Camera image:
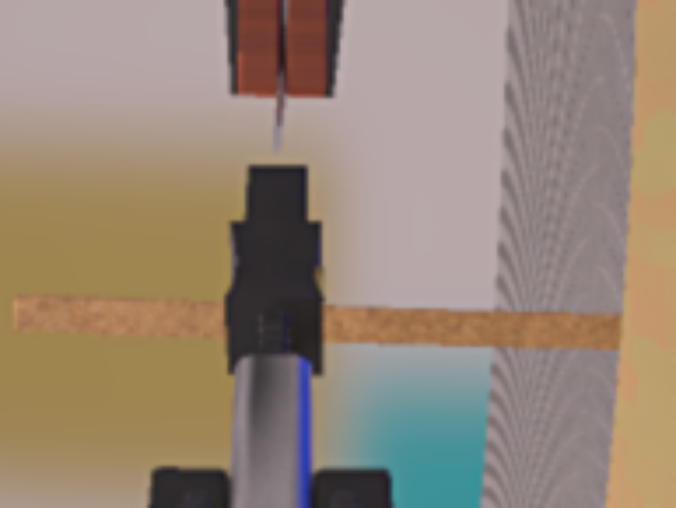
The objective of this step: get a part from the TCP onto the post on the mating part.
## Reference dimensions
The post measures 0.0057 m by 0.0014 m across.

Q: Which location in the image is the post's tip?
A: (277, 139)
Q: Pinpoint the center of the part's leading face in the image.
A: (277, 197)
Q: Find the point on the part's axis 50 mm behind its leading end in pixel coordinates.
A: (273, 420)
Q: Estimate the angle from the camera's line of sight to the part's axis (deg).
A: 38 degrees
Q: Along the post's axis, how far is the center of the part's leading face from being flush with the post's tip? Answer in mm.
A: 21 mm
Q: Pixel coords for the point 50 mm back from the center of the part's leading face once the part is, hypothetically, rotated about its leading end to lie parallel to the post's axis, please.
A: (262, 377)
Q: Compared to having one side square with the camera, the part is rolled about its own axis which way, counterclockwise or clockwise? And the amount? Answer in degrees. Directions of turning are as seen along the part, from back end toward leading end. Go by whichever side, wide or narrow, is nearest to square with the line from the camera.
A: counterclockwise, 2 degrees
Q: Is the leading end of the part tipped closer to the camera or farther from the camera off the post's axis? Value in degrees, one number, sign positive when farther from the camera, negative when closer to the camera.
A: -9
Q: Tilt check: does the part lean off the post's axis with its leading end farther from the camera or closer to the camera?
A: closer
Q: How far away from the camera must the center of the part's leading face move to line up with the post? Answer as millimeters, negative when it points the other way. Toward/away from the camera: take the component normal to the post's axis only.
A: -1
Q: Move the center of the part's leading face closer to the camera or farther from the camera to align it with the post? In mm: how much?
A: closer, 1 mm
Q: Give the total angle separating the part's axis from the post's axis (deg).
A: 9 degrees
